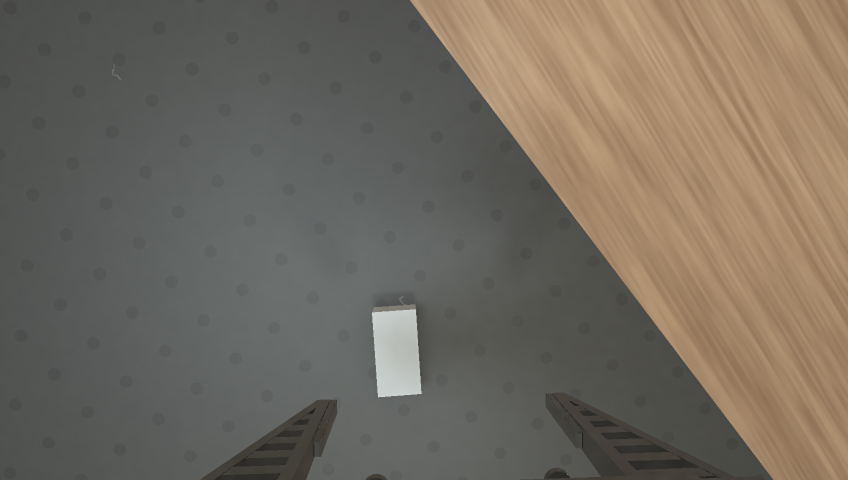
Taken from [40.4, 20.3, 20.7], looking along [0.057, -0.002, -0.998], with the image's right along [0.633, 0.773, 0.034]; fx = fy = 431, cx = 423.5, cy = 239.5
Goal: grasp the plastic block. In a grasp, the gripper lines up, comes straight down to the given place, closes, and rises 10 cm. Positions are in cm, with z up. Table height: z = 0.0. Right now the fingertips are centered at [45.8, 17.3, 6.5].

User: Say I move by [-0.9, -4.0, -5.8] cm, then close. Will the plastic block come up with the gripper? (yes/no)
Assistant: no
